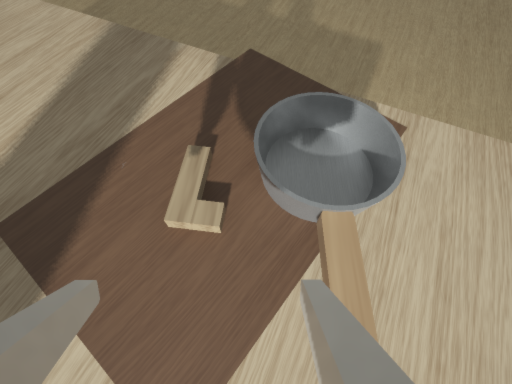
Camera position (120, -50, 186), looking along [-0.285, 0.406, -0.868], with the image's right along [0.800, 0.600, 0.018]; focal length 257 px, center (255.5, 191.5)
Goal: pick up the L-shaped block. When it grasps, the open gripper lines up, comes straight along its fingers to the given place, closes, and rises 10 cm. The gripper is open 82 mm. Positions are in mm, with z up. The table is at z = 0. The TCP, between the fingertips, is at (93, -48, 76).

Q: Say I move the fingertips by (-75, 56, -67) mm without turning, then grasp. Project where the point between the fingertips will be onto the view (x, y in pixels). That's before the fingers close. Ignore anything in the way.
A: (193, 185)

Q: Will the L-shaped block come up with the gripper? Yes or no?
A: Yes
